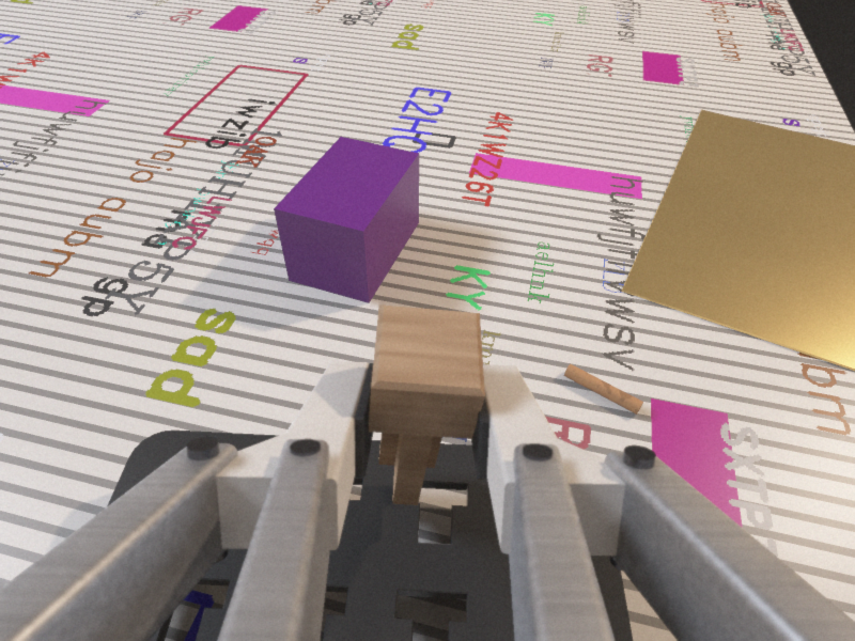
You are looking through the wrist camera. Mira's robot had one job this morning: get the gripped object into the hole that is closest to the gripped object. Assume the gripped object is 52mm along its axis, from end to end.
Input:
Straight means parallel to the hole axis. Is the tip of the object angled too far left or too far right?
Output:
Too far left
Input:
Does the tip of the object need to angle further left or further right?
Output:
Further right
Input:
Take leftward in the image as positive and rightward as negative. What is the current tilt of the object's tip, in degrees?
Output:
5°
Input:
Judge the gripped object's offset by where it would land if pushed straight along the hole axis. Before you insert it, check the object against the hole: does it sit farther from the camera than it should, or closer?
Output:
Farther
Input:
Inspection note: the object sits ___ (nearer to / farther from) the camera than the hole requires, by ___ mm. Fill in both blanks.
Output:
Farther from, 5 mm
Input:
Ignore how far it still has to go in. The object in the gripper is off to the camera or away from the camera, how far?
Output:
Away from the camera, 5 mm.
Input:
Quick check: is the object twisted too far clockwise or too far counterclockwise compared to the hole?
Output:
counterclockwise
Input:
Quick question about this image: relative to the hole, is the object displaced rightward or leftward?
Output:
It's displaced leftward.
